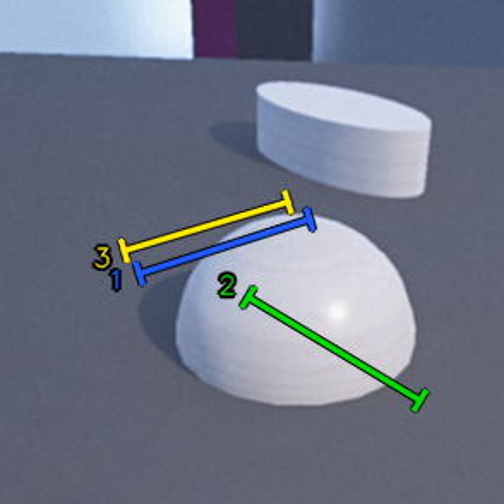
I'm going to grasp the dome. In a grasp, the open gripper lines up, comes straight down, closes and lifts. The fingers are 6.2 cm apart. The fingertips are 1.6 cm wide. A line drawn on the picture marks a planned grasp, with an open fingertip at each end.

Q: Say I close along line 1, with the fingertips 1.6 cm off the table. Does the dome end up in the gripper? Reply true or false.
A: false
